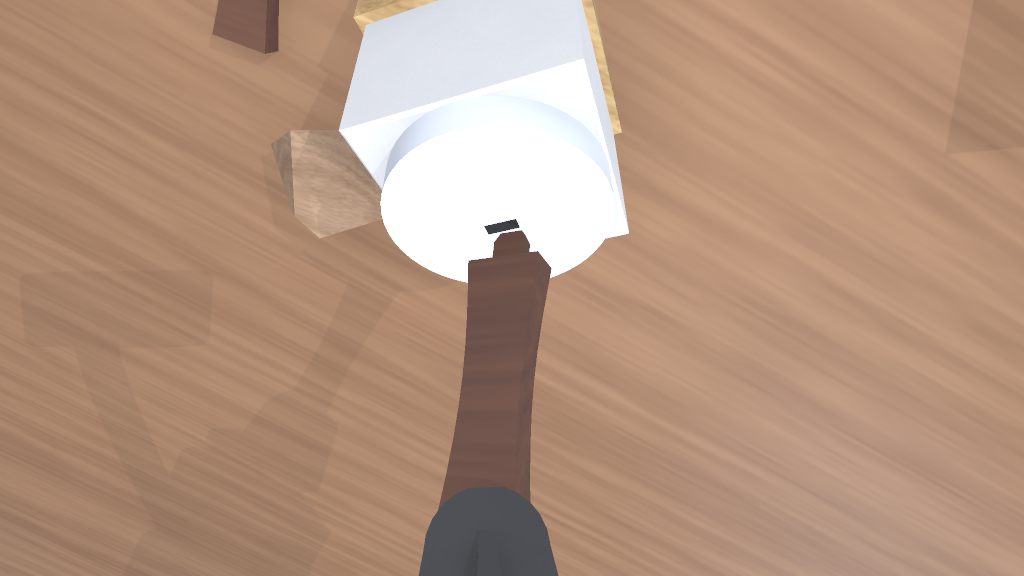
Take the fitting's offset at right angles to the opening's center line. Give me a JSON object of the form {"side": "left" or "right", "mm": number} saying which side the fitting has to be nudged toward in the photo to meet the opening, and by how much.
{"side": "left", "mm": 2.8}

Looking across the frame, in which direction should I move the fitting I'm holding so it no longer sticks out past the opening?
To the left.

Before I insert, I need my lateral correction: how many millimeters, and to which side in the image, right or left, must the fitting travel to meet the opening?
2.8 mm, left

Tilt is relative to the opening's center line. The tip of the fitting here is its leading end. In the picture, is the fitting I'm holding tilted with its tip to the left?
No

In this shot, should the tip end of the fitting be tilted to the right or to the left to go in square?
It should be tilted to the left.

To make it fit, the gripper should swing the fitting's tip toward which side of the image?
Left

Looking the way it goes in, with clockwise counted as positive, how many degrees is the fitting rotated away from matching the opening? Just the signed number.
-5.3

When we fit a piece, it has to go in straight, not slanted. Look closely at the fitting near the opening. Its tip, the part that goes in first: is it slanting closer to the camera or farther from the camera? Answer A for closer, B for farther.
A

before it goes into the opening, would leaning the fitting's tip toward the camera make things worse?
yes

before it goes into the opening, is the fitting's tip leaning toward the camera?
yes

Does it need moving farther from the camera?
Yes.

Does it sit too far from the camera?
No.

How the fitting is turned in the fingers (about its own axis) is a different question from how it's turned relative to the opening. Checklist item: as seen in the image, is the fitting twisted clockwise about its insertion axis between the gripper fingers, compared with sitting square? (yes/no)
No
